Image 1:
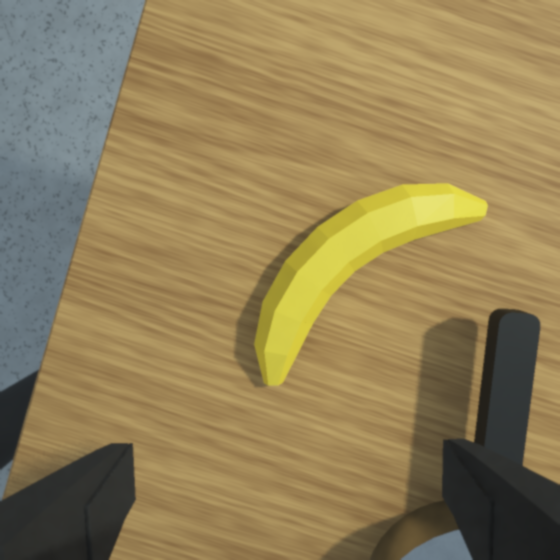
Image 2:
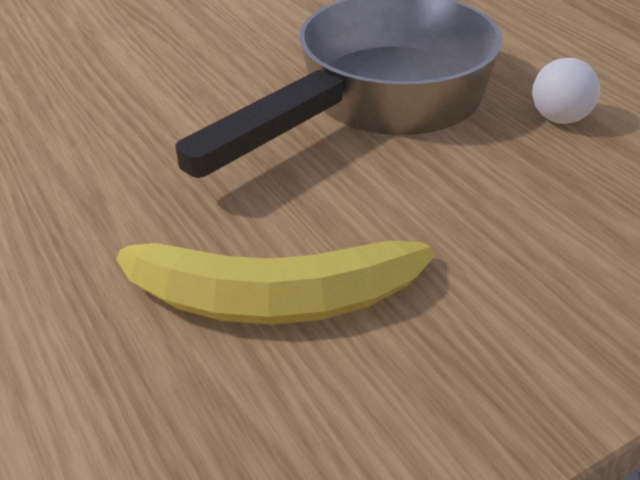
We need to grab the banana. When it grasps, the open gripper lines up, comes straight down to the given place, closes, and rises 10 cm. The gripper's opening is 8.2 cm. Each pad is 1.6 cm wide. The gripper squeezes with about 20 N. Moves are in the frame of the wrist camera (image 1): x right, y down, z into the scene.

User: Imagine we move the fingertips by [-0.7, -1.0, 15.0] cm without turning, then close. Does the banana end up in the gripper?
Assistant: No.
